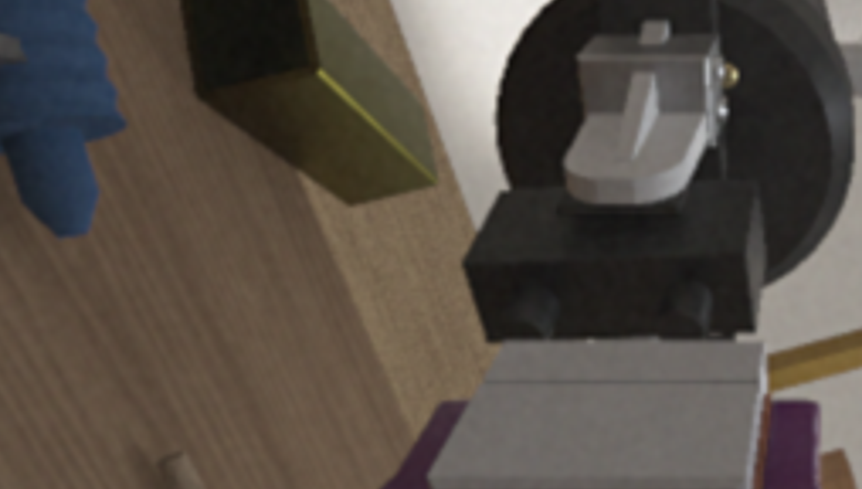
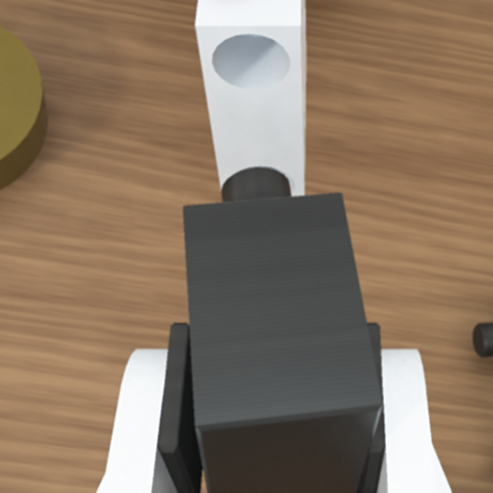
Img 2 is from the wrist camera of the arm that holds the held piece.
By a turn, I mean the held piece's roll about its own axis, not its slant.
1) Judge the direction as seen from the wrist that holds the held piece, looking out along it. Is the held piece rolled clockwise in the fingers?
yes
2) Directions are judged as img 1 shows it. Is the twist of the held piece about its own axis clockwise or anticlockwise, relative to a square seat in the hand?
anticlockwise
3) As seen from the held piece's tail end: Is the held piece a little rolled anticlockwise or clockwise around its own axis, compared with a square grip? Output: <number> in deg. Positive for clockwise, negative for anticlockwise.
3
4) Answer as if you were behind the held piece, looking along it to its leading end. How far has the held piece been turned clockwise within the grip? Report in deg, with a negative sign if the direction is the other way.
3
